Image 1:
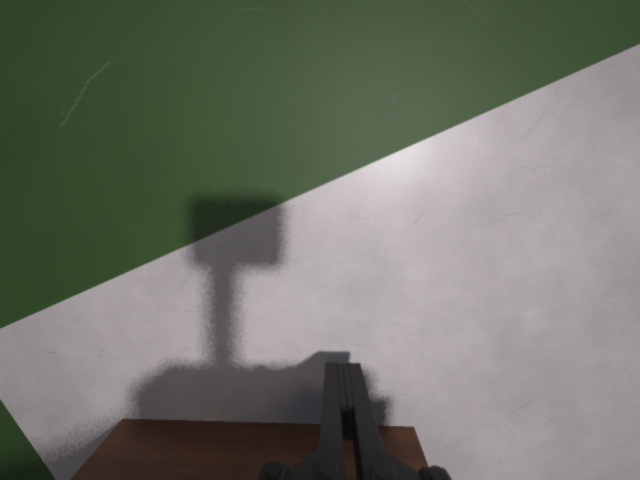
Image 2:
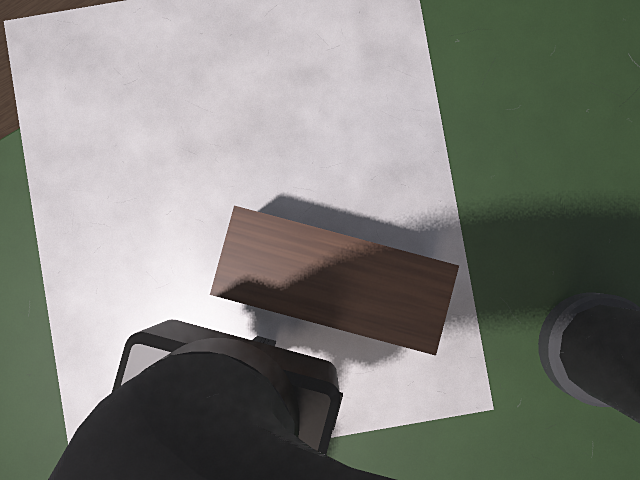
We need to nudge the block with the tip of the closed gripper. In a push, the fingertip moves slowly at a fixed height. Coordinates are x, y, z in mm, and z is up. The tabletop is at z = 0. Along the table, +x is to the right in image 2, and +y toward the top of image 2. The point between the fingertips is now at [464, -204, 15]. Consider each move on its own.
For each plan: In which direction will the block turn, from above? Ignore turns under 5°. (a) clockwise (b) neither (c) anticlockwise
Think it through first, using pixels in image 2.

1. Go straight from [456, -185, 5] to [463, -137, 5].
Center of mass: [333, 277]
Path: [255, 321] to [265, 263]
Looking along the push, its line passes 56 mm left of the center of mass.
Pushing on the left turns it clockwise.
Answer: a

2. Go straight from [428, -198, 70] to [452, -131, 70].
Center of mass: [333, 277]
Path: [205, 352] to [239, 255]
Looking along the push, its line passes 69 mm left of the center of mass.
Pushing on the left turns it clockwise.
Answer: a

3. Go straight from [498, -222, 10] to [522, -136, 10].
Center of mass: [333, 277]
Path: [307, 368] to [335, 262]
The line of the push goes through the center of mass.
That leaves almost no lever to turn it.
Answer: b

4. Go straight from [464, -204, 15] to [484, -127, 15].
Center of mass: [333, 277]
Path: [264, 347] to [290, 251]
Looking along the push, its line passes 38 mm left of the center of mass.
Pushing on the left turns it clockwise.
Answer: a

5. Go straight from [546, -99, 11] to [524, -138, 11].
Center of mass: [333, 277]
Path: [365, 217] to [339, 264]
Looking along the push, its line passes 1 mm left of the center of mass.
That leaves almost no lever to turn it.
Answer: b
